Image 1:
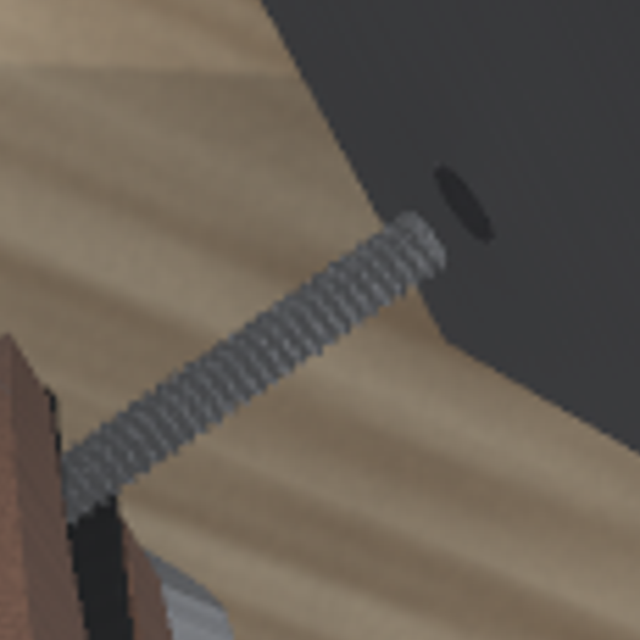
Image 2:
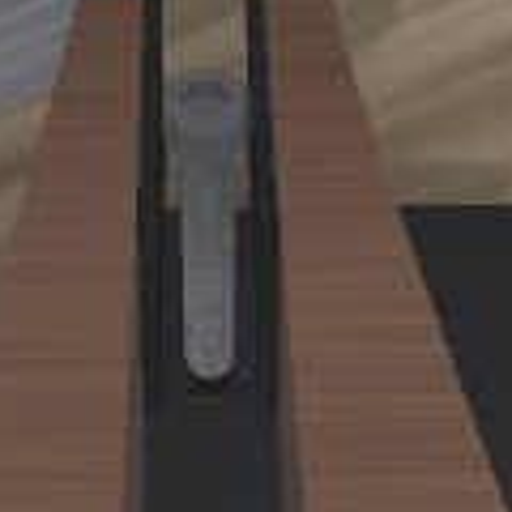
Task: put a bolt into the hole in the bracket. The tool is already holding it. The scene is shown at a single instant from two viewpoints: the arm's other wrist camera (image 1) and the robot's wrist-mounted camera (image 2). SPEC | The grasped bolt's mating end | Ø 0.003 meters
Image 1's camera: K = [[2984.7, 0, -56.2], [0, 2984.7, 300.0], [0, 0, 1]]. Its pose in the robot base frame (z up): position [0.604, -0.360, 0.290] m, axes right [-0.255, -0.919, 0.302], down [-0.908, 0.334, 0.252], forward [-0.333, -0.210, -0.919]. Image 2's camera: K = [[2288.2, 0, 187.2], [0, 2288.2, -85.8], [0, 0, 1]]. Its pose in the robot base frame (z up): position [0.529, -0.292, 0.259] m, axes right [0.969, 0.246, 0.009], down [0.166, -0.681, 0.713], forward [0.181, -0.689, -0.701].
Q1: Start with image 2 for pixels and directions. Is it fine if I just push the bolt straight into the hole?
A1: Yes. It's lined up and straight, so push it straight in.
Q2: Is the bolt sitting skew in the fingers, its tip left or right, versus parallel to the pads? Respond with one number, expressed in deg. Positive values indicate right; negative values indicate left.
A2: 0
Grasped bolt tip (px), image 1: (427, 237)
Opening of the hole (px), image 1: (464, 204)
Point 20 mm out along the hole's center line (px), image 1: (75, 475)
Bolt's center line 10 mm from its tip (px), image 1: (233, 372)
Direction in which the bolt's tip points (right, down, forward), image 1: [0.82, -0.56, 0.11]
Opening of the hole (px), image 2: (211, 373)
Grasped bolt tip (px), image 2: (210, 359)
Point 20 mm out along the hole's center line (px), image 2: (207, 170)
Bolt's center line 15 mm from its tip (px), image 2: (207, 207)
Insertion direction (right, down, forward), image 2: [0.02, 0.70, 0.71]
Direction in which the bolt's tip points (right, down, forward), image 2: [0.02, 0.70, 0.71]
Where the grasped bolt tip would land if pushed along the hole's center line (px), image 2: (210, 379)
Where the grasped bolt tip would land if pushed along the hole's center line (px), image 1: (469, 207)
